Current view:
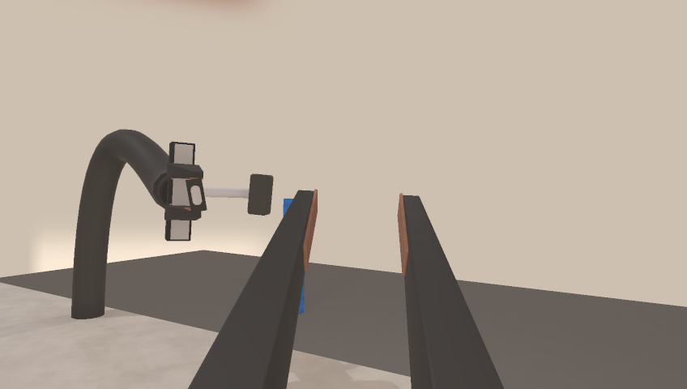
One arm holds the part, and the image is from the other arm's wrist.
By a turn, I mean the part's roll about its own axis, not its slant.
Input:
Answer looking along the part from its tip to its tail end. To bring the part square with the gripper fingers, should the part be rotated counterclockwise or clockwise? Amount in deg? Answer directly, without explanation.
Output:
12.3° clockwise
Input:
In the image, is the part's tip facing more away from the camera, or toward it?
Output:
Toward
